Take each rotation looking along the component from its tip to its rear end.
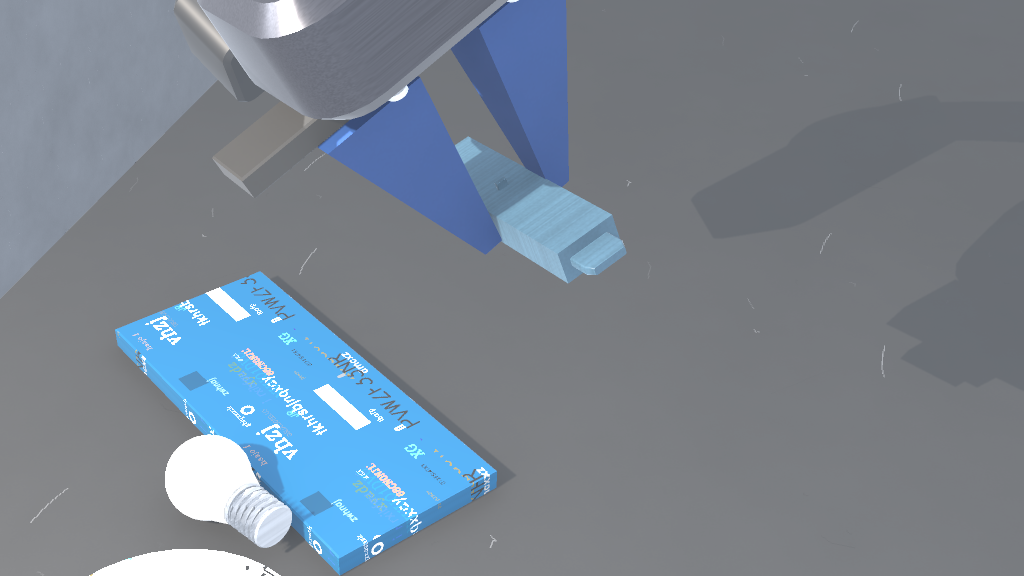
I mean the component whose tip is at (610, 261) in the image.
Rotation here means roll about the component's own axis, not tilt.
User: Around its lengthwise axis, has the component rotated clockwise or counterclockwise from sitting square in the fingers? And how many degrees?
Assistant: 8 degrees clockwise
